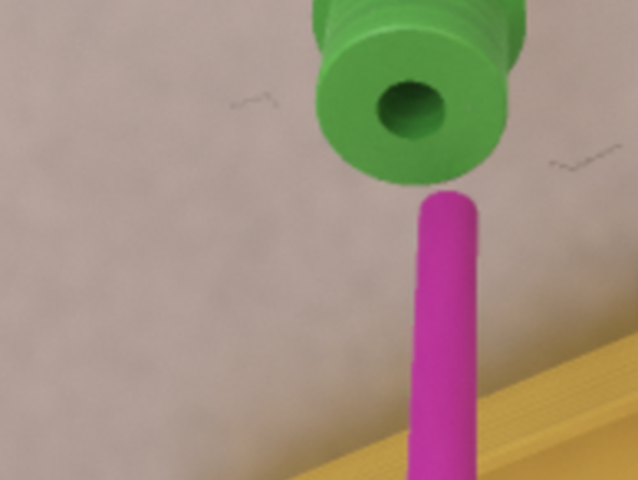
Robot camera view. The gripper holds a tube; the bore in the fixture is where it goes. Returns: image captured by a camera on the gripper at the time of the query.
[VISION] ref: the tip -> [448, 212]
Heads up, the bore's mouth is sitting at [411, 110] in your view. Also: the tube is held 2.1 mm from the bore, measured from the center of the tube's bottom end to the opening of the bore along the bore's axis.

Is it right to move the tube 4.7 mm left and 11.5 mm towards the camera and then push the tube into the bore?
No. Tilt the tube's rear end 4° towards the camera, pivoting on its tip. Then make that move, and slide it straight in.
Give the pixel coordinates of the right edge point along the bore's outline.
[446, 113]
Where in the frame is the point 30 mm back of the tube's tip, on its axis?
[442, 421]
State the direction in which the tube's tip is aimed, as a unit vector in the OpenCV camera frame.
[0.00, -0.72, 0.69]
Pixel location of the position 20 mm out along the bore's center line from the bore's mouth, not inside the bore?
[400, 228]
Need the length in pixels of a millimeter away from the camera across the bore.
7.9
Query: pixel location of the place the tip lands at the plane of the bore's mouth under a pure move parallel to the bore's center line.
[448, 200]
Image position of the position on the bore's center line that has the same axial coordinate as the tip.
[410, 122]
